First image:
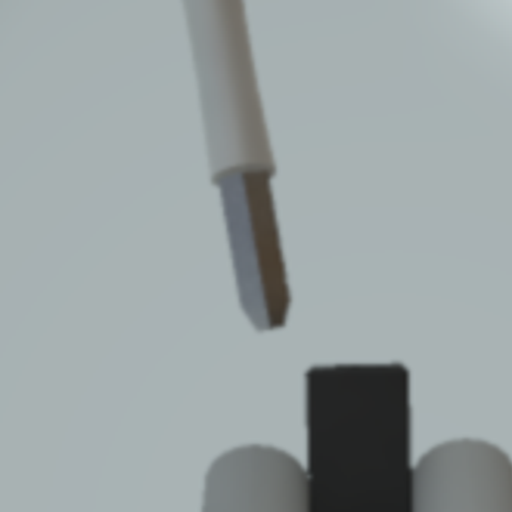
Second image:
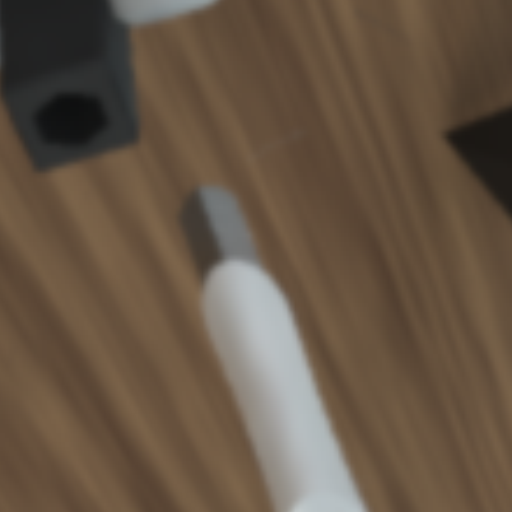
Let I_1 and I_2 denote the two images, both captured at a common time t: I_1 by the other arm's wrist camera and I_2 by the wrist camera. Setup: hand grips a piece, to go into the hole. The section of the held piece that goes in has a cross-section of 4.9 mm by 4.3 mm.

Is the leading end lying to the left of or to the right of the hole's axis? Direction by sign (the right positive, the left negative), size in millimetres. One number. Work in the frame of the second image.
+8.9
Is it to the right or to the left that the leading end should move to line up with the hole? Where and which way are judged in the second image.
Left
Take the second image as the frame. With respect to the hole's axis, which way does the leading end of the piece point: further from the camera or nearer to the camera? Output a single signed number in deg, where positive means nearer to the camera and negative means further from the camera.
+1
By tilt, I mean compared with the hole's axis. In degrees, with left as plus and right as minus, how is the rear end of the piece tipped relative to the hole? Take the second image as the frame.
-9°
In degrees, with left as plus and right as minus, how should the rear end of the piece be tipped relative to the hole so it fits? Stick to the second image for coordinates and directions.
+9°
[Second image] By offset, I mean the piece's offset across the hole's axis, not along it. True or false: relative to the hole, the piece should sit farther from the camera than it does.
False
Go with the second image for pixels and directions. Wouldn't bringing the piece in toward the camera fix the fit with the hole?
Yes
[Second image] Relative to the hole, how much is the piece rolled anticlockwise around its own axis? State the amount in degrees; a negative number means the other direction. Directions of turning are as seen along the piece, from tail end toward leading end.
+1
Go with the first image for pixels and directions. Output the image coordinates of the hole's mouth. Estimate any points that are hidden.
[356, 365]
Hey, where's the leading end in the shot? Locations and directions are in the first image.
[270, 329]
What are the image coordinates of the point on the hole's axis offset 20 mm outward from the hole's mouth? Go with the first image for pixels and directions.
[350, 118]
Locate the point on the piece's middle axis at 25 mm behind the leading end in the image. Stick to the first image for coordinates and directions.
[221, 48]
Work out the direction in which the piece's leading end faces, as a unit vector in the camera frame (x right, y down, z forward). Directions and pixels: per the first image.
[0.17, 0.98, 0.11]
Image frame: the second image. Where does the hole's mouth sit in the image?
[70, 119]
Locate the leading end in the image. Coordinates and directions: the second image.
[203, 197]
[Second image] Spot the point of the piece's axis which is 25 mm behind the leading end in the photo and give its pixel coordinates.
[293, 441]
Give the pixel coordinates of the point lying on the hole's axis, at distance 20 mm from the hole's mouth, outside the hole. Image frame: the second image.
[84, 313]
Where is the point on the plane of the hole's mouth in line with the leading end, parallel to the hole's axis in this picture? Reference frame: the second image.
[199, 169]
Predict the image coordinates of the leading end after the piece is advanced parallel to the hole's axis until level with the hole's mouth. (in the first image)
[271, 365]
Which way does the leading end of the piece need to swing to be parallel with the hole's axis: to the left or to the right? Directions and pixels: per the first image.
Left
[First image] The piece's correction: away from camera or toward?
Toward the camera.
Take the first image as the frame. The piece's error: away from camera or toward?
Away from the camera.
